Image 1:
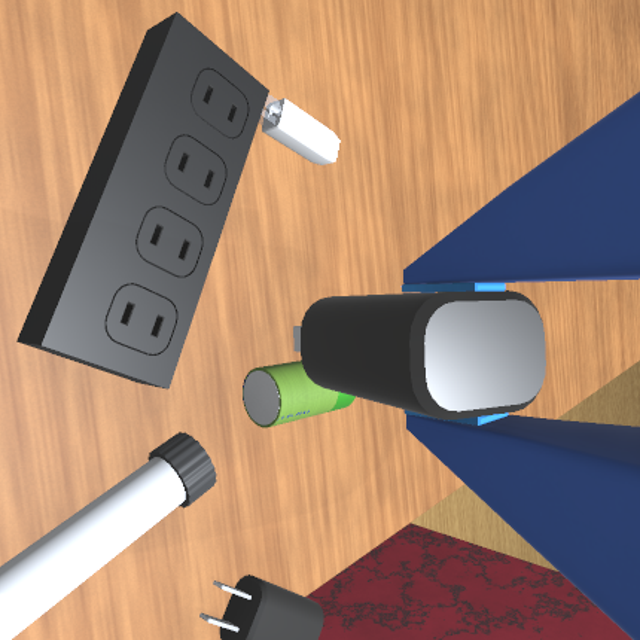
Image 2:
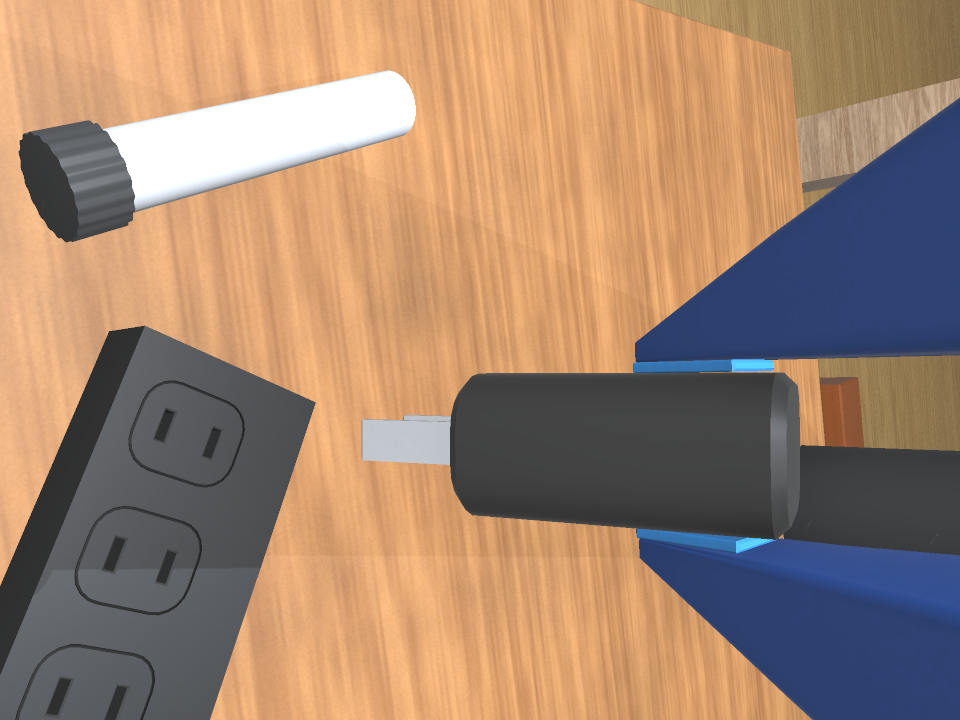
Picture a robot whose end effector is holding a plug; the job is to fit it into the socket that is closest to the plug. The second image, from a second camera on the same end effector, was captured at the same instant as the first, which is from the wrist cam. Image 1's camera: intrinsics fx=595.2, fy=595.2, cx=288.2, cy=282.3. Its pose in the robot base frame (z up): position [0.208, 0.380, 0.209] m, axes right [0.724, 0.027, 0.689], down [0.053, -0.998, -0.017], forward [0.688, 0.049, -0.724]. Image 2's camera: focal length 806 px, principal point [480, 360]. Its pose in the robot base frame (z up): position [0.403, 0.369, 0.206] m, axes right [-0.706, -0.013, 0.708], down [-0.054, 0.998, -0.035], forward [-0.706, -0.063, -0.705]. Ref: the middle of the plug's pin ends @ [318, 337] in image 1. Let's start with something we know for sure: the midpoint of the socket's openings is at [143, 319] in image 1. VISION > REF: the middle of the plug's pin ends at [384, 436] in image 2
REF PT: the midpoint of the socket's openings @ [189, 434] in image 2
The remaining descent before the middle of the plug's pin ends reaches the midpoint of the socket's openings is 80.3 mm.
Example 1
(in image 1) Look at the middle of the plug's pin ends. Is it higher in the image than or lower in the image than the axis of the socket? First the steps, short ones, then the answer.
Leading end at [318, 337], socket at [143, 319]
Gap along the axis ≈ 80.3 mm
Pushed straight in, it lands at [154, 326]
Its miss has a component of 5.6 px toward the bottom of the picture
Scale that way ≈ 2.83 px/mm
Offset = 5.6 / 2.83 = 2.0 mm
=> Lower

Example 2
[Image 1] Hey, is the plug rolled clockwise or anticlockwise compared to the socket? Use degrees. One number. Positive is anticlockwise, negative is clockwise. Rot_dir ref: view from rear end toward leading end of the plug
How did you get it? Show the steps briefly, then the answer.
Across its leading end, its midline runs from [317, 325] to [318, 349]
Matched to the socket, that would run from [321, 326] to [314, 348]
So it's rolled about 23° anticlockwise
=> 23

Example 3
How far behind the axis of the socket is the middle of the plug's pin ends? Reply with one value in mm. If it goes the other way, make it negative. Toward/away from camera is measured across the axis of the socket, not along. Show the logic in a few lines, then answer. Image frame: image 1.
Image 1: leading end at [318, 337], socket at [143, 319]
Image 2: leading end at [384, 436], socket at [189, 434]
Let g be the gap along the axis, d the offset away from image 1's camera, and s the offset downward in image 1
s ≈ 2.0 mm
In image 1 it looks 44.3 mm out along the axis: 0.5 g + 0.87 d - 0.01 s = 44.3
In image 2 it looks 29.9 mm out along the axis: 0.43 g - 0.9 d - 0.02 s = 29.9
Solving: g = 80.0 mm, d = 5.0 mm
=> 5.0

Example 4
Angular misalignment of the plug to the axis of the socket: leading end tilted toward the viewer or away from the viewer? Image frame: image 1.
Away
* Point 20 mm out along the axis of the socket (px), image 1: [174, 321]
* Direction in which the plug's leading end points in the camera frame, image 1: [-0.40, 0.04, 0.92]
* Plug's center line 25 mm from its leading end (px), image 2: [527, 441]
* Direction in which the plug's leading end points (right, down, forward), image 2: [-0.91, 0.01, 0.42]
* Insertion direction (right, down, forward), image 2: [-0.71, 0.03, 0.71]
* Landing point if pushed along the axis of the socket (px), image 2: [169, 425]
